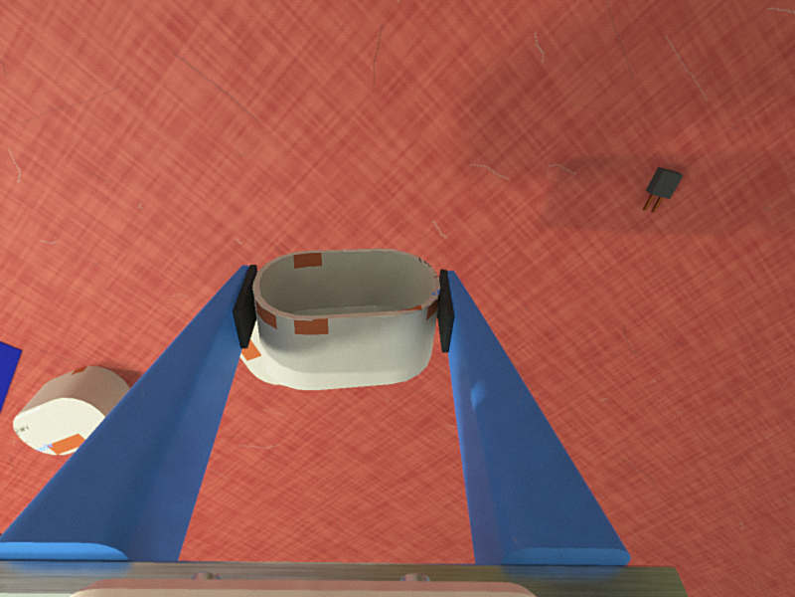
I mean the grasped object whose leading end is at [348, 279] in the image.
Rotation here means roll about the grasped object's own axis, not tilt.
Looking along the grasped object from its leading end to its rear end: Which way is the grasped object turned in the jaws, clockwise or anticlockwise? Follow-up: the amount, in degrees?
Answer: 9.0 degrees anticlockwise
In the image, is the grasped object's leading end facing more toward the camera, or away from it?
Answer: Toward
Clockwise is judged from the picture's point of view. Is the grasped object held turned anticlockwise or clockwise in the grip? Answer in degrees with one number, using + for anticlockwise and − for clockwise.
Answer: 9.0
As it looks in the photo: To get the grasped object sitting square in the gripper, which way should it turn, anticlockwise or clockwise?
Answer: Clockwise
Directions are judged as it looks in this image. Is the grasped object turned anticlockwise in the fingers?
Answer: Yes
